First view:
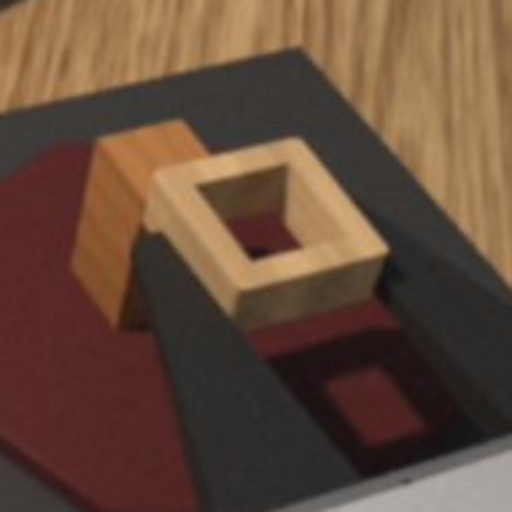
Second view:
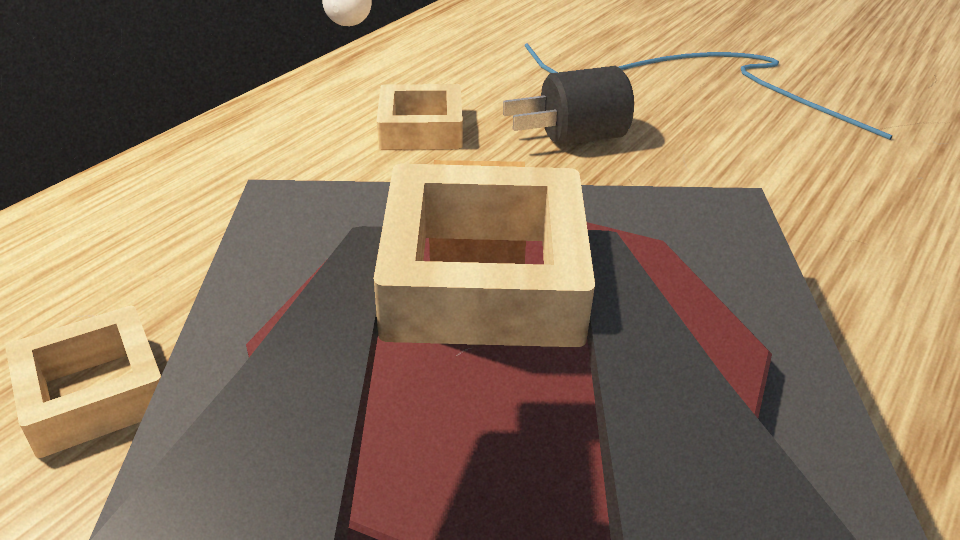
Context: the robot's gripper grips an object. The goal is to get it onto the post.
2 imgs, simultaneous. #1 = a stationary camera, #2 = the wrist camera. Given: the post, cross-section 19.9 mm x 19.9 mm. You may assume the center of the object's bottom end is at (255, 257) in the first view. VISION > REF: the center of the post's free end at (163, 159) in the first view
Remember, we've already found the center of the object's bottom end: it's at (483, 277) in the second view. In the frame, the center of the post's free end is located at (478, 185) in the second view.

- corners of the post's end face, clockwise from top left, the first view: (96, 138), (181, 119), (230, 180), (144, 201)
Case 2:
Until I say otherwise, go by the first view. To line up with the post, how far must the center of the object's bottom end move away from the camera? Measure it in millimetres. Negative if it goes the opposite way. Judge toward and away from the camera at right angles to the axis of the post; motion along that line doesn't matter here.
24.9
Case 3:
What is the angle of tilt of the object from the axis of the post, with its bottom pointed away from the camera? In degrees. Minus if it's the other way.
1
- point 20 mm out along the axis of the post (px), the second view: (479, 98)
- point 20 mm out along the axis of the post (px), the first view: (180, 81)
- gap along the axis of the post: 2.1 mm
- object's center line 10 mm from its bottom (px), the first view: (267, 220)
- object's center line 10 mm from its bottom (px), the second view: (484, 232)
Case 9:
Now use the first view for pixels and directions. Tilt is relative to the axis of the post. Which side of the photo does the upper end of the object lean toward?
The right.
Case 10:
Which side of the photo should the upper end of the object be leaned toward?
The left.
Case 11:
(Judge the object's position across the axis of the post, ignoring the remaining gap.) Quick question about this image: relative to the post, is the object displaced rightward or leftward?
It's displaced rightward.
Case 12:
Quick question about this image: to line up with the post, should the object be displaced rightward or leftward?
It should be displaced leftward.
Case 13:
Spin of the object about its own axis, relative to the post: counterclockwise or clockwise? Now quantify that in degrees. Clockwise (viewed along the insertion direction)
0°
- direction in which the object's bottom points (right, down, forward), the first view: [-0.17, 0.69, 0.70]
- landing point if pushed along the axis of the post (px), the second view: (483, 286)
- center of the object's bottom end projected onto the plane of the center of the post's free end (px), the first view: (253, 265)
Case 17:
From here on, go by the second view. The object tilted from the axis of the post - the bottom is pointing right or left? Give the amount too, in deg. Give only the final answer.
left, 1°
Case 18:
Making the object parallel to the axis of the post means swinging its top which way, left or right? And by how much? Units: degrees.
left, 1°
